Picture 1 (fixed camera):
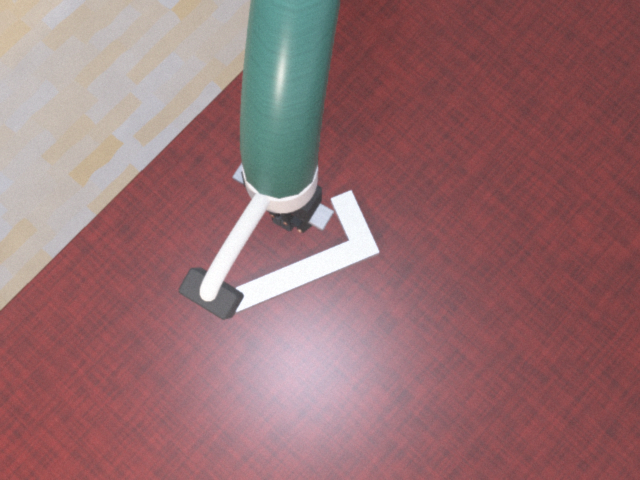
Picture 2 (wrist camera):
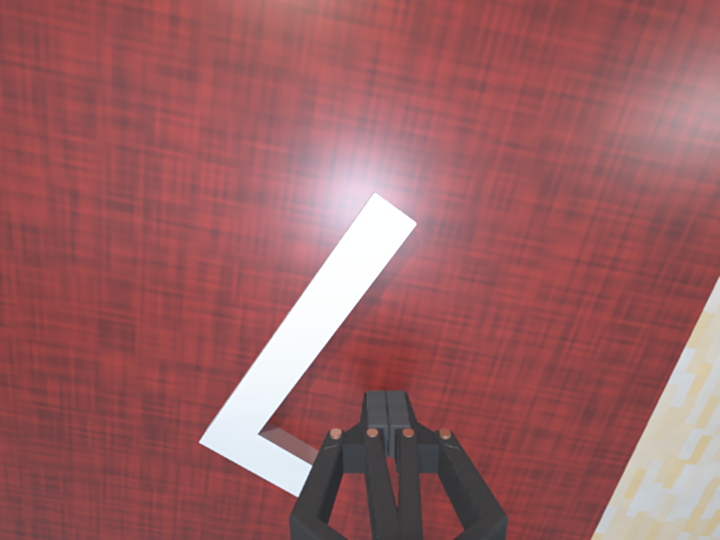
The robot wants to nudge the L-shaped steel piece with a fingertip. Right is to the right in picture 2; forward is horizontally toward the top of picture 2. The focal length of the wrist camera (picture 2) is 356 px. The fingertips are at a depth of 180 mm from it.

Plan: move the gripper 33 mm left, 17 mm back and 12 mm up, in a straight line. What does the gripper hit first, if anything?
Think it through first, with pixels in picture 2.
Path of the gripper's tip: (385, 404) to (319, 449)
Height above the table: 6 mm to 17 mm
Nothing is in the way.
Answer: Nothing

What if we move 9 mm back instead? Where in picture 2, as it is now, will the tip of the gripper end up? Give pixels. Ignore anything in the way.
(385, 420)
